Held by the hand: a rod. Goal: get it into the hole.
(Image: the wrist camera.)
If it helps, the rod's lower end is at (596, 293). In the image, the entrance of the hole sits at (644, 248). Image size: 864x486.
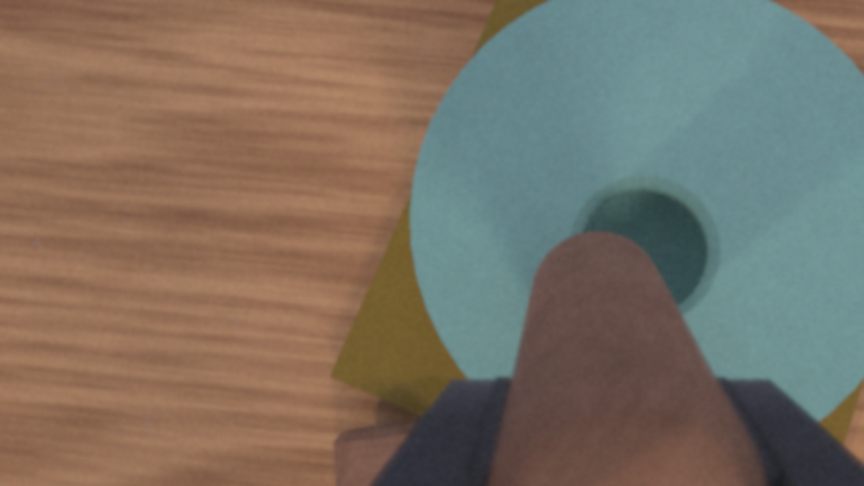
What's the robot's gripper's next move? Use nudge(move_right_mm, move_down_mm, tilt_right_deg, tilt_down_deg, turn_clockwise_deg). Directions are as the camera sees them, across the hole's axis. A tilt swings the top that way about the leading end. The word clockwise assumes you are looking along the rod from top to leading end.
nudge(9.2, -8.9, -2, -19, 0)
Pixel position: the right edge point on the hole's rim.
(709, 248)
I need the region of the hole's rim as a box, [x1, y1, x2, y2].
[579, 185, 709, 314]
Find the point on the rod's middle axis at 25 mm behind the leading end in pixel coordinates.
(602, 331)
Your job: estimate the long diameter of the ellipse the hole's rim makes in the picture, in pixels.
131
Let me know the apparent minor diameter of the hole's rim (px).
127
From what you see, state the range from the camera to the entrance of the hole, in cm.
15.0 cm
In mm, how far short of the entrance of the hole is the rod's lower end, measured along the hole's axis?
Unclear when looking along the axis: probably 1 to 17 mm. A look from the side would settle it.
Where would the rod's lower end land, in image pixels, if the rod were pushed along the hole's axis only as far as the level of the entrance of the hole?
(596, 295)
